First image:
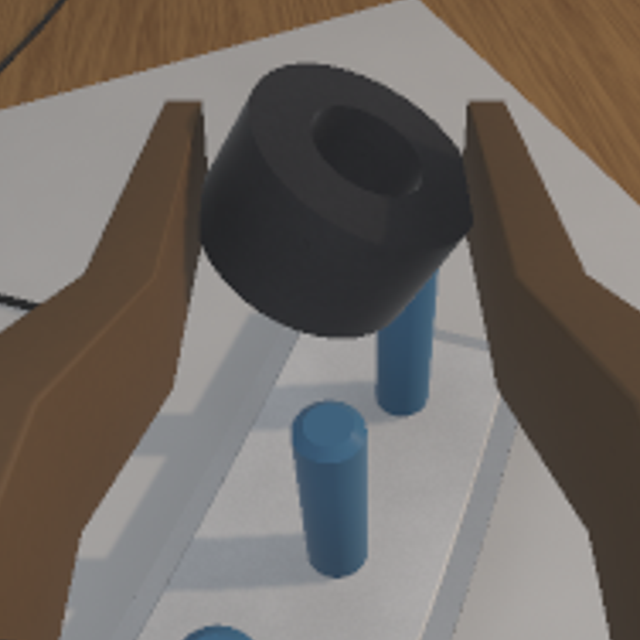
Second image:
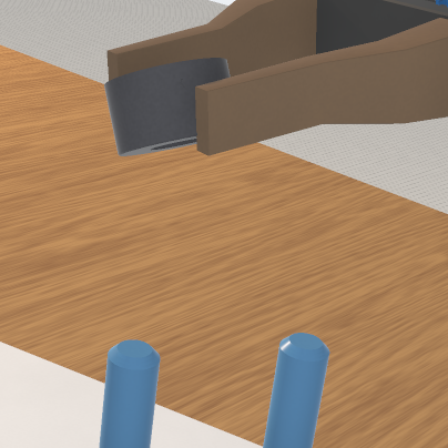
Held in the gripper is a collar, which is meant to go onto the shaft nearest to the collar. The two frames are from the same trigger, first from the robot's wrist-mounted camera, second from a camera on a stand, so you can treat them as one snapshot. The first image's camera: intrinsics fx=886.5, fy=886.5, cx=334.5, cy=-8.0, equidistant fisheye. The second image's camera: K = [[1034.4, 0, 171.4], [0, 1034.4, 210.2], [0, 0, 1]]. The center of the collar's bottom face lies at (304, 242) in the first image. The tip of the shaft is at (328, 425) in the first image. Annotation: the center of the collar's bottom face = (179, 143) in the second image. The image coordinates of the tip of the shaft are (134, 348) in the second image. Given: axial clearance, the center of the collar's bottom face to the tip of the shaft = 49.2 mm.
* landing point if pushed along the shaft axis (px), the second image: (157, 344)
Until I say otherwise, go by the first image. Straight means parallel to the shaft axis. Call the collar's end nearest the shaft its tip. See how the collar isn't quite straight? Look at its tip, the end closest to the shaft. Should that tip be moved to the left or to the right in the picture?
Right
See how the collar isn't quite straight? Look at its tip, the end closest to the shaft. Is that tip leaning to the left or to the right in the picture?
Left
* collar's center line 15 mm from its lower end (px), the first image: (366, 151)
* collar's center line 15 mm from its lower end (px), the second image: (165, 74)
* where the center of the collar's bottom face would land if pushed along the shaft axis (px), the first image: (322, 455)
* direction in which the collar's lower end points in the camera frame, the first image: [-0.44, 0.78, 0.44]
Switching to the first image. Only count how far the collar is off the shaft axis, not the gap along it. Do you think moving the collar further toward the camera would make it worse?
Yes
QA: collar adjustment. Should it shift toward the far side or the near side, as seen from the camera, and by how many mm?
Far side, 5.6 mm
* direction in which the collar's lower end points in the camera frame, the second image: [0.20, 0.98, 0.00]
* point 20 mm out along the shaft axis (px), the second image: (142, 269)
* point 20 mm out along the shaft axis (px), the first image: (323, 352)
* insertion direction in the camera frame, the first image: [0.03, 0.86, 0.51]
